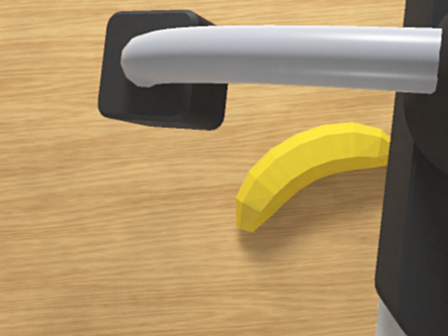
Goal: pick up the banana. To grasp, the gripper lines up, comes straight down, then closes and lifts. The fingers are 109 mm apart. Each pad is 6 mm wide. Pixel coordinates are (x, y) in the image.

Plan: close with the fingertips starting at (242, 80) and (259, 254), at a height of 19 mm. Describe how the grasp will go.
It slips out of the fingers as they lift.
